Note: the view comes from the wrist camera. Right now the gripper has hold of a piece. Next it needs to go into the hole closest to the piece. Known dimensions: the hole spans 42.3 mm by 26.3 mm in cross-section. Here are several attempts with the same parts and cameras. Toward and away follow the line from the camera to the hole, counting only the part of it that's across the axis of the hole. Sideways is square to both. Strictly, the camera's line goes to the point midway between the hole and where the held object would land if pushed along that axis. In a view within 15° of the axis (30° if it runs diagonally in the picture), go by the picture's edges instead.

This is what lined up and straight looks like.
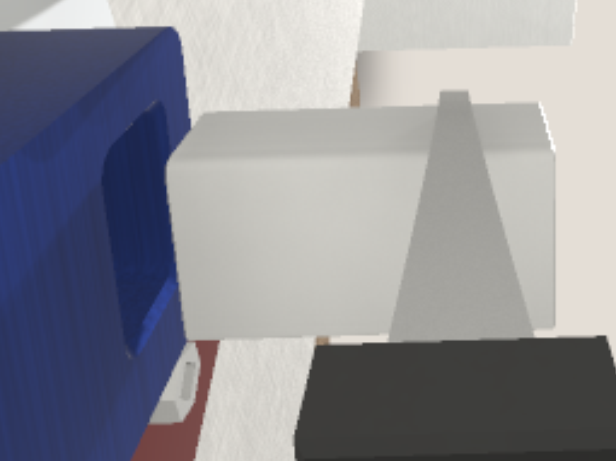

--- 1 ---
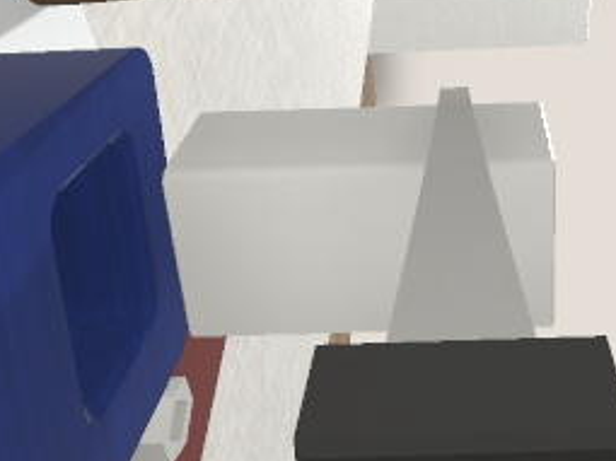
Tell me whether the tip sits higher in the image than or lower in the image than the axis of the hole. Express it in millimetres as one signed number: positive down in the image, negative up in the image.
-8.0
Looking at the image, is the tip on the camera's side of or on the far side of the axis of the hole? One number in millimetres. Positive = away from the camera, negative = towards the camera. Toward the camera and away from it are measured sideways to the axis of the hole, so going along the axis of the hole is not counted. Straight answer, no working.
13.4

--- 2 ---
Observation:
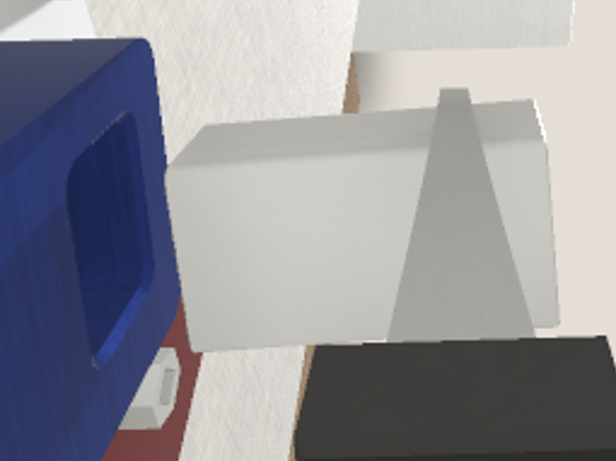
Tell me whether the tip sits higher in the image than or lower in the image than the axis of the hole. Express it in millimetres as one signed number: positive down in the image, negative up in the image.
0.5
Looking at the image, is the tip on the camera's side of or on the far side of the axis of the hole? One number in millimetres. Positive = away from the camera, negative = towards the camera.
0.4

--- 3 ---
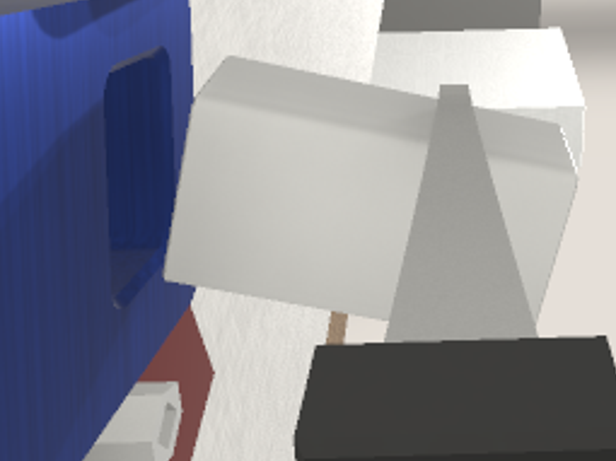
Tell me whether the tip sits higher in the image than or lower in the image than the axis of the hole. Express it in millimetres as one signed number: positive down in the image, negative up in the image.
-0.8
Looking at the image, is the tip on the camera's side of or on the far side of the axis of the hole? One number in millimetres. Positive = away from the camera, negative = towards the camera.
2.6

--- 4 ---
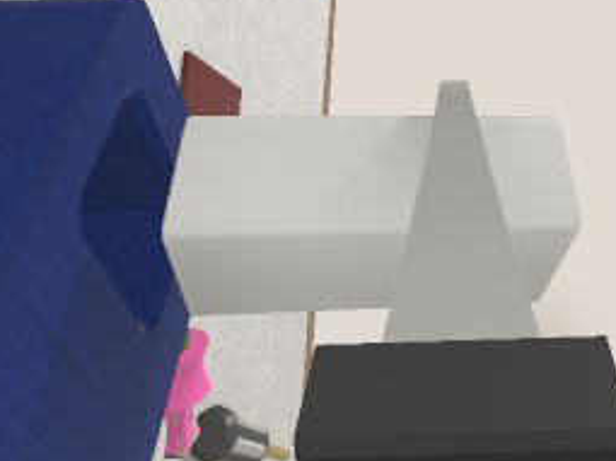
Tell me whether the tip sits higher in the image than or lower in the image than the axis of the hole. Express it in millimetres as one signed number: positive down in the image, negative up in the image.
1.7
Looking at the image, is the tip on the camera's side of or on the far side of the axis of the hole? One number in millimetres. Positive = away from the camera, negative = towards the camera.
2.8

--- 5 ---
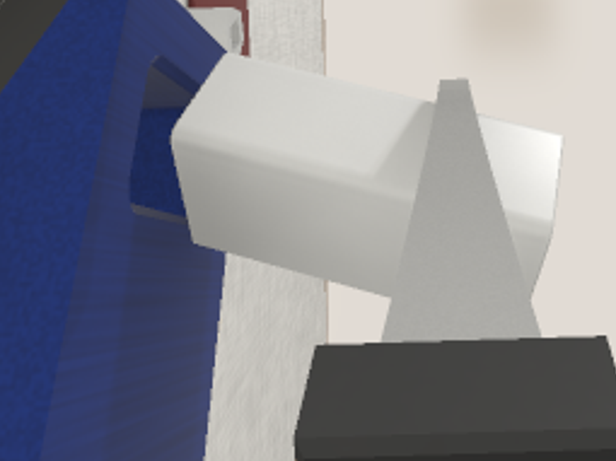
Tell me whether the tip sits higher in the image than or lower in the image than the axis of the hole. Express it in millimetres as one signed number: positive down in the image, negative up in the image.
0.5
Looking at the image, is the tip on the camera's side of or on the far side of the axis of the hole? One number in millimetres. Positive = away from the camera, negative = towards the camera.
2.8

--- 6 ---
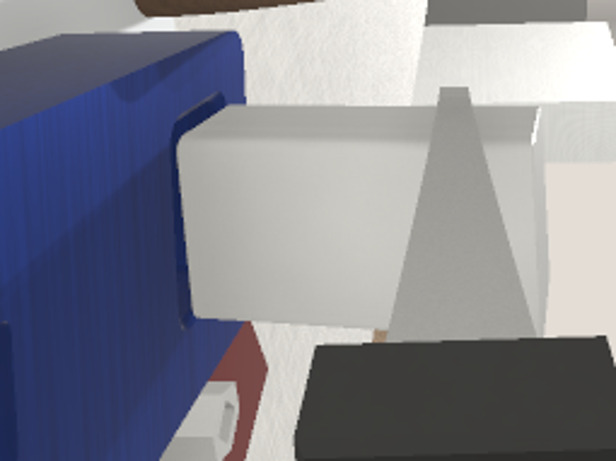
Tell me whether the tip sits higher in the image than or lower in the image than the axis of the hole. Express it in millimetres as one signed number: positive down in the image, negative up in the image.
0.6

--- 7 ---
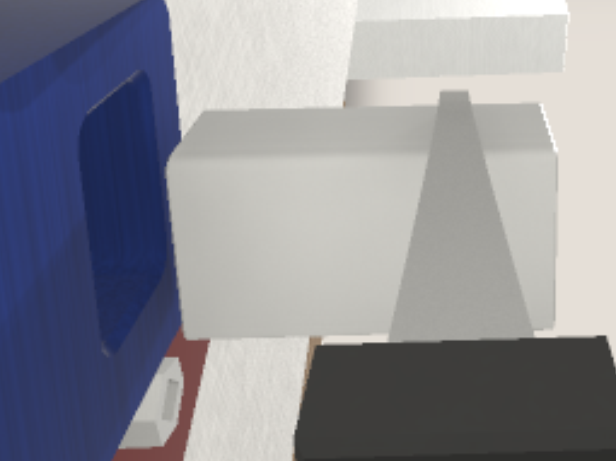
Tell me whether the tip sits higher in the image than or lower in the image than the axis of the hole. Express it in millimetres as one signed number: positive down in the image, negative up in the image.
3.5
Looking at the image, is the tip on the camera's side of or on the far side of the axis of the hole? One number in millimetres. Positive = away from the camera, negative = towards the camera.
16.0
